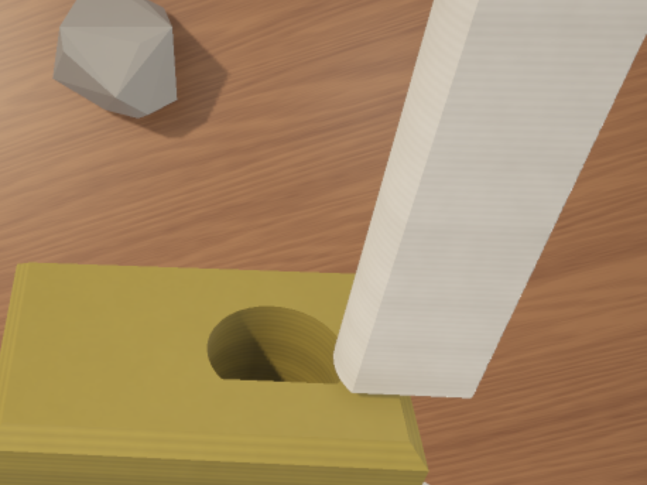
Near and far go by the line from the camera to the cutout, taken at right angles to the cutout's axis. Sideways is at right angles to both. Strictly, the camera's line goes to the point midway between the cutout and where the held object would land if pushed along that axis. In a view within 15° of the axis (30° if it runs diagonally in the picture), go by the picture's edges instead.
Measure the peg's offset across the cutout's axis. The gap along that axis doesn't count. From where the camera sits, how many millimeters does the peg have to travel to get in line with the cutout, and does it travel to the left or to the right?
11 mm, to the left

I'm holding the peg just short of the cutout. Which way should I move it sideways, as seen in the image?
Left.

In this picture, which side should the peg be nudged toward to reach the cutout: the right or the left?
It should be nudged toward the left.
